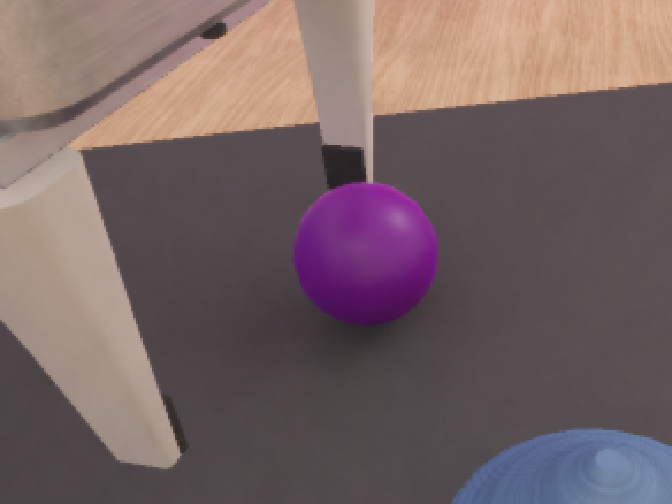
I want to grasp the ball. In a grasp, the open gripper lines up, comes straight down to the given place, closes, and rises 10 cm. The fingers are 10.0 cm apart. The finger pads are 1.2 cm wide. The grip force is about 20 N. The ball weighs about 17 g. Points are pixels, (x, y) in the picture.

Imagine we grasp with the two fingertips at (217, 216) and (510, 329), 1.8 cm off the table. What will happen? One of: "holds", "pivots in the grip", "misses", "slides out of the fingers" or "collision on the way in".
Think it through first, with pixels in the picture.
Way in: clear.
The fingers overlap it by 2.0 cm from their tips.
Width at the pads: 3.7 cm
Once gripped, the pads press on it head-on.
Weight: about 17 g
Center of mass: (366, 254), 0.6 cm horizontally from the middle of where it's gripped
The pads can hold that.
Answer: holds
